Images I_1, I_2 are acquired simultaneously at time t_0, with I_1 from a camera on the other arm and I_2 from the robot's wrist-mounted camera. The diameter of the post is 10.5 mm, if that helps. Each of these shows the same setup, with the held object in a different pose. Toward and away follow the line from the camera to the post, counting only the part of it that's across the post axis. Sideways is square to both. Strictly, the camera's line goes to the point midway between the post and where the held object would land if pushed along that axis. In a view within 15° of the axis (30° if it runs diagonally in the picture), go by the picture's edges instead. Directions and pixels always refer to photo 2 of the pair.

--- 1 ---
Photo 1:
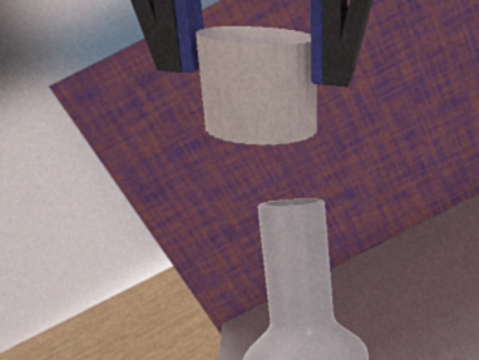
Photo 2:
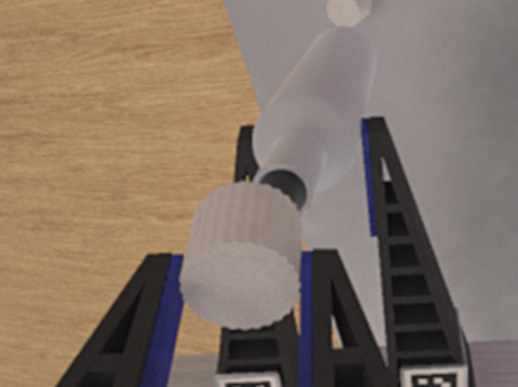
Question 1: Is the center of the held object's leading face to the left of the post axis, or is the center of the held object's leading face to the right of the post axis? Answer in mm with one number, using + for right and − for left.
-2.7
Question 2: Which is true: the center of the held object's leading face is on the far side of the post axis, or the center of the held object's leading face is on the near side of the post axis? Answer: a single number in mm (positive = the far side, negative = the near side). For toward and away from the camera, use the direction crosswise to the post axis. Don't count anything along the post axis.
2.0
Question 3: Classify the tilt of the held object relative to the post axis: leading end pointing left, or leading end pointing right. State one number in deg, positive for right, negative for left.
-13
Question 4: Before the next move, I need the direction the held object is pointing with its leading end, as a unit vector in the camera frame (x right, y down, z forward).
[-0.04, -0.52, 0.86]

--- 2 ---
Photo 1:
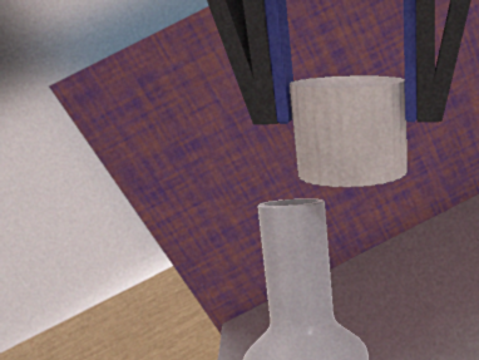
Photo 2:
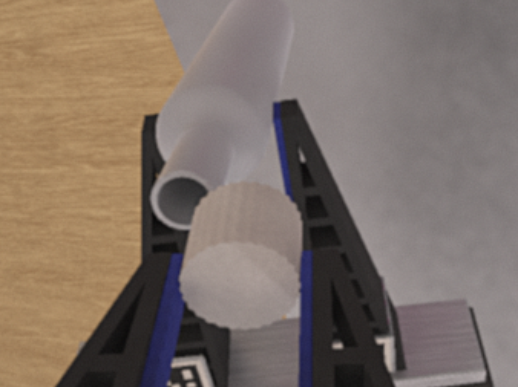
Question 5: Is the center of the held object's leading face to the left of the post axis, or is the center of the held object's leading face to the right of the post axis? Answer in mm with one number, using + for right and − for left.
10.4
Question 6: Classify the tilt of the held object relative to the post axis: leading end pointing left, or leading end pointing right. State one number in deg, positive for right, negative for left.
-5
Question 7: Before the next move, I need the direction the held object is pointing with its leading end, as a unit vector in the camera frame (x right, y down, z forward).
[-0.04, -0.52, 0.86]

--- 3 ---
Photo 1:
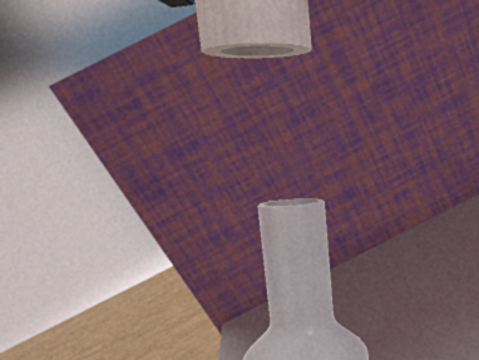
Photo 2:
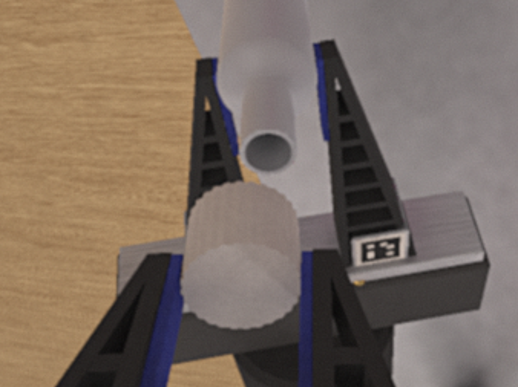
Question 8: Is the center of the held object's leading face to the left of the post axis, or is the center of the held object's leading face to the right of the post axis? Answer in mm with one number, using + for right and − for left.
-4.0
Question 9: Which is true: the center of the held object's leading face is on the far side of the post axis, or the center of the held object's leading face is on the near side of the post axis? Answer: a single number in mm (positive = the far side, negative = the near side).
-2.9
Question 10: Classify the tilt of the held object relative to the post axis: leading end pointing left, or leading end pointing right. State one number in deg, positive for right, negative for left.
0
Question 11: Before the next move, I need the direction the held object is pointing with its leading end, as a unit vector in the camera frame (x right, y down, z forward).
[-0.10, -0.53, 0.84]
